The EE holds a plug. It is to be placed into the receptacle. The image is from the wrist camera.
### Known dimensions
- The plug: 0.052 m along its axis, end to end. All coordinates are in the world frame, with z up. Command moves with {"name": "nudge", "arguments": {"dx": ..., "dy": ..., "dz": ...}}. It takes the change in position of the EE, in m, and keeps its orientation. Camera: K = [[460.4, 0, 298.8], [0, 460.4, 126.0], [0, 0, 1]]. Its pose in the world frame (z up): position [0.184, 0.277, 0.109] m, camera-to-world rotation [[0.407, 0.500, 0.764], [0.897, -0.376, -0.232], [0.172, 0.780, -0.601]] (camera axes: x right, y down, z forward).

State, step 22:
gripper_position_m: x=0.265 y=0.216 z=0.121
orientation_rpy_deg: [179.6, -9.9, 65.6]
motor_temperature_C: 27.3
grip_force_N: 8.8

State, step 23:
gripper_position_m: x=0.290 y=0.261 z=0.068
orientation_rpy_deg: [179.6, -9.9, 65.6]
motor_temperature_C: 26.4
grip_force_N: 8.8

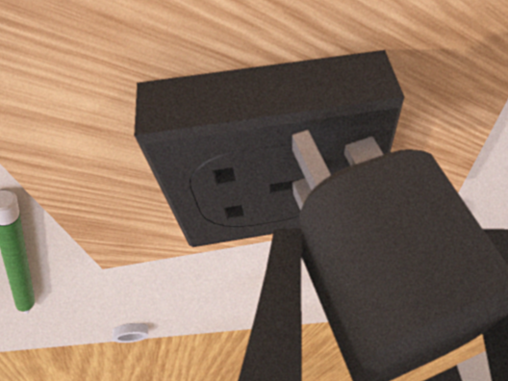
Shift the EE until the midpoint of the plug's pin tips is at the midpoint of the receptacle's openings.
{"name": "nudge", "arguments": {"dx": 0.011, "dy": -0.027, "dz": -0.004}}
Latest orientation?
[179.6, -9.9, 65.6]
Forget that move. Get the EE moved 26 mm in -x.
{"name": "nudge", "arguments": {"dx": -0.026, "dy": 0.000, "dz": 0.000}}
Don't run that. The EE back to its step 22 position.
{"name": "nudge", "arguments": {"dx": -0.025, "dy": -0.045, "dz": 0.053}}
